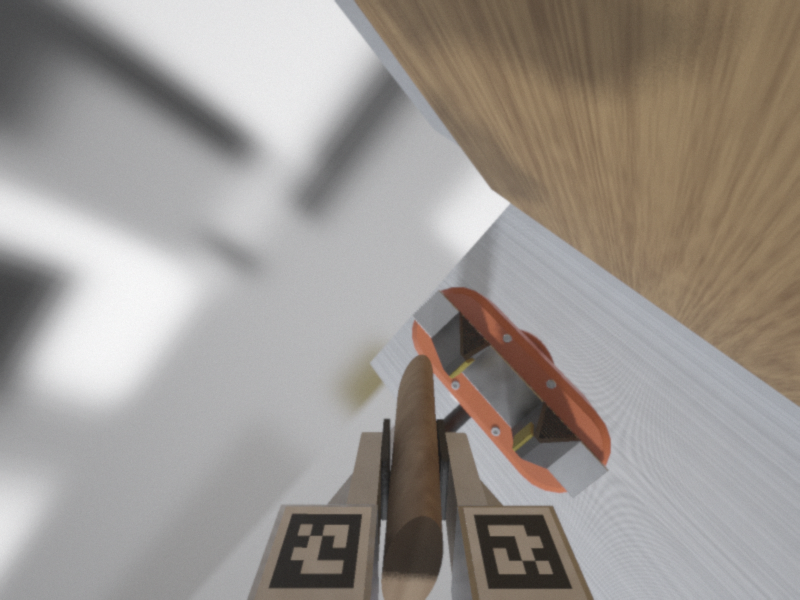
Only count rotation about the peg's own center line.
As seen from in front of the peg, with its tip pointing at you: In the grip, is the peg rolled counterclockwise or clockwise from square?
Counterclockwise
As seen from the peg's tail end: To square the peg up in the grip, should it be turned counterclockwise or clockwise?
Counterclockwise
